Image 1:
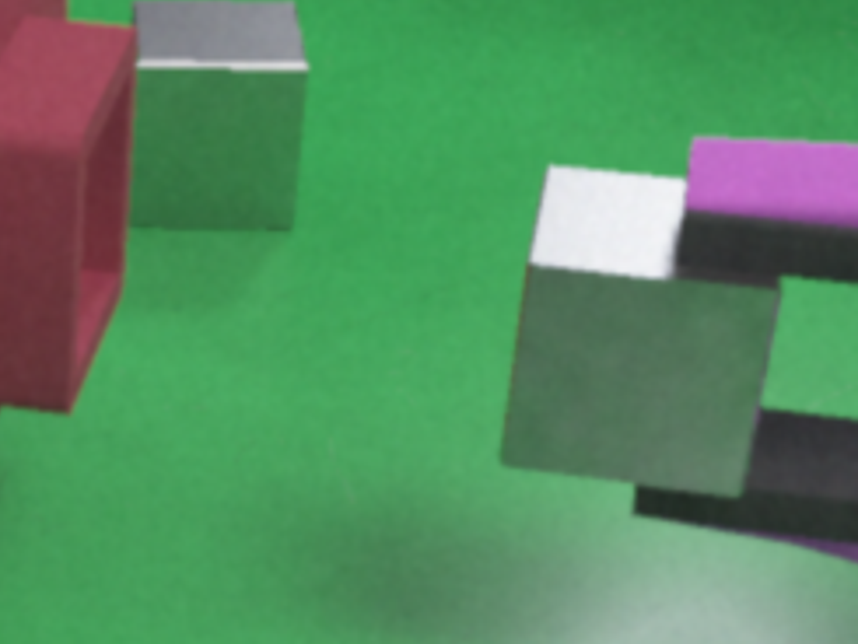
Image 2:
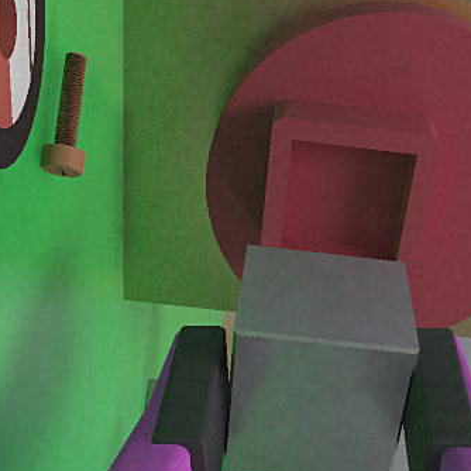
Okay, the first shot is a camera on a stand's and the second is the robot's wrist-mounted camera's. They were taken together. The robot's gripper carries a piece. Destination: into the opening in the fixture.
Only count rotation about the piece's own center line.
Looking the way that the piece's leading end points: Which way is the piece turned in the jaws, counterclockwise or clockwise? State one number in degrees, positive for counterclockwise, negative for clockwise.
-7
